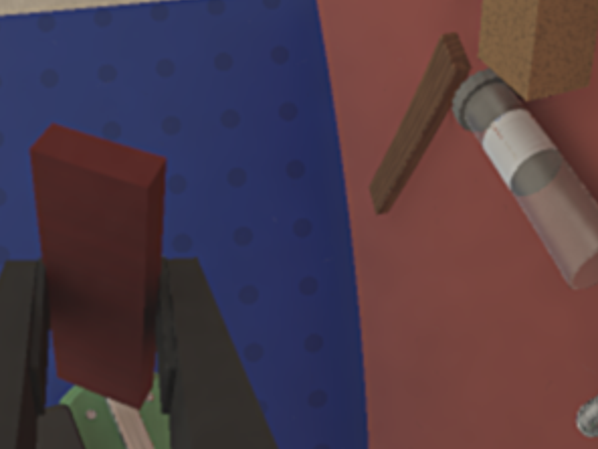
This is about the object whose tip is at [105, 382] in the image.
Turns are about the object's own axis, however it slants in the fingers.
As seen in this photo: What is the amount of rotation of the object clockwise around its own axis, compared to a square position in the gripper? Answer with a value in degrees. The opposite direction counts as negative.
+27
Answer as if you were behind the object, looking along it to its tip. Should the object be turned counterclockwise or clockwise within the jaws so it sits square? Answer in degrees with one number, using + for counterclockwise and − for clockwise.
+27
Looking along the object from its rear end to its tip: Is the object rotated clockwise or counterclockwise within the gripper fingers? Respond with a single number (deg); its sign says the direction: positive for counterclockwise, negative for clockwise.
-27
